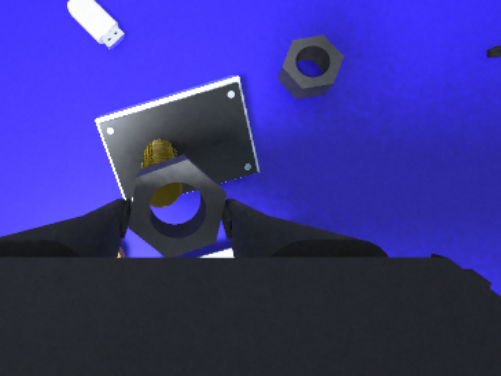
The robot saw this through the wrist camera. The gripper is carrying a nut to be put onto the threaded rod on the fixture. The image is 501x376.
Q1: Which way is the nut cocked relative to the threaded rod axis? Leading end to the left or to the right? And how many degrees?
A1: left, 1°
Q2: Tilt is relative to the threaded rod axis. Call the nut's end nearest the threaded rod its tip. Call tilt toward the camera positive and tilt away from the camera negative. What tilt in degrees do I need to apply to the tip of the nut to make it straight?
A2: +7°
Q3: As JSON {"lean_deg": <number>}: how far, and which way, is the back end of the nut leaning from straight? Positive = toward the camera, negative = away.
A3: {"lean_deg": 7}
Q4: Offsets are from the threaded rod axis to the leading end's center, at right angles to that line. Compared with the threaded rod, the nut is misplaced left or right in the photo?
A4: Right
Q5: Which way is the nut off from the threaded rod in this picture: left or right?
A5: right
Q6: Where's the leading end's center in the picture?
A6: [175, 199]
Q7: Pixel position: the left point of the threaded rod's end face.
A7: [139, 188]
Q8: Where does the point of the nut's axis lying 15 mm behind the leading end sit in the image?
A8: [177, 209]
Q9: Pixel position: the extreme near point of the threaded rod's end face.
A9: [159, 168]
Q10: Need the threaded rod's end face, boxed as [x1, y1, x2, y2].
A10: [139, 168, 180, 206]
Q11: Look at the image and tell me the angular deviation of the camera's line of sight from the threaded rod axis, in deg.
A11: 19°
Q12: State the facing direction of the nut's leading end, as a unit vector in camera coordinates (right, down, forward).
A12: [-0.05, -0.21, 0.98]
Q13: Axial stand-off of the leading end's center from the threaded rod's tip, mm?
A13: 15.4 mm
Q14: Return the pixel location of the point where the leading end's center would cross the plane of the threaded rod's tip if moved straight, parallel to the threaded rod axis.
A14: [173, 187]
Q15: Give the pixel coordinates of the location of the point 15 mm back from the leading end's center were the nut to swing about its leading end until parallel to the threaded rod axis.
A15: [176, 214]
